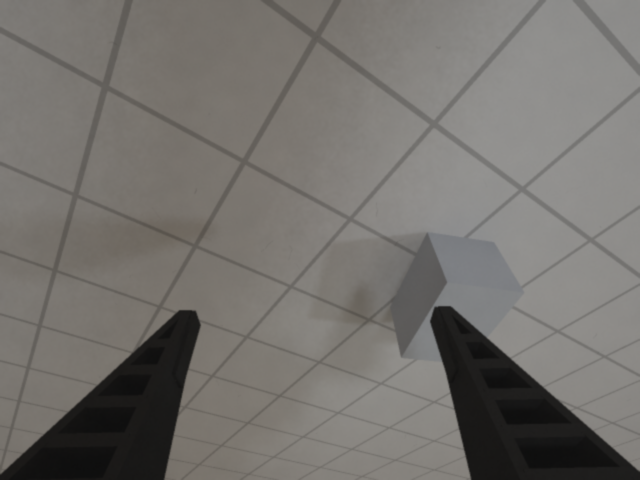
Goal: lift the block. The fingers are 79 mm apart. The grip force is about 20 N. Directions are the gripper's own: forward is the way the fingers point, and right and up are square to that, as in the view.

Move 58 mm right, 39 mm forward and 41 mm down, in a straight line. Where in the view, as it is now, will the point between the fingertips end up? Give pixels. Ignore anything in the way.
(432, 303)

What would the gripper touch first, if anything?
The block
